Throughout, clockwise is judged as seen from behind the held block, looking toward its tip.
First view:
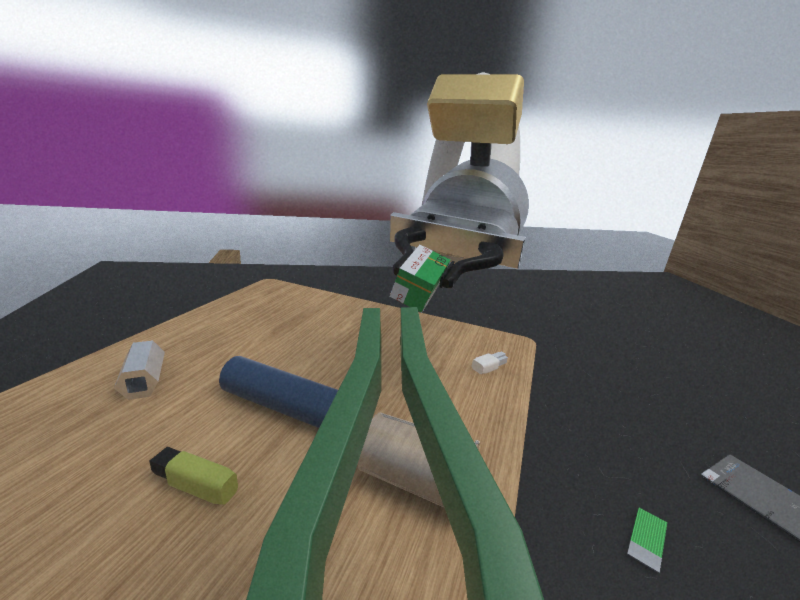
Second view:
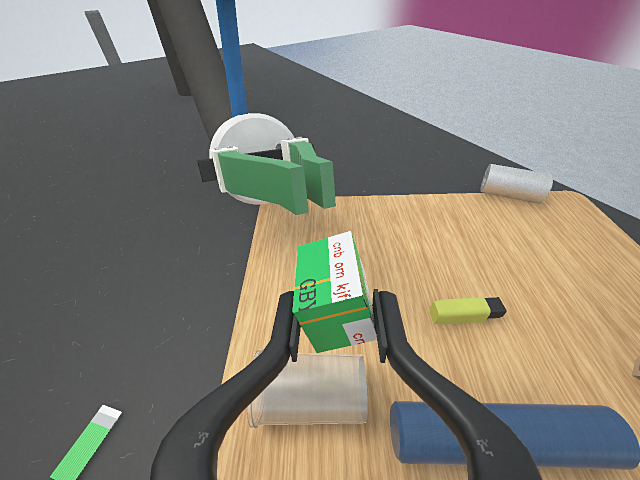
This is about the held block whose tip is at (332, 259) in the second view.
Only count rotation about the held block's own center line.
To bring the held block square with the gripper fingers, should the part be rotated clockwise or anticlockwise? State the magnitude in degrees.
17 deg clockwise

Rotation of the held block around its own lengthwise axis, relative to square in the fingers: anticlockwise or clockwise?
anticlockwise
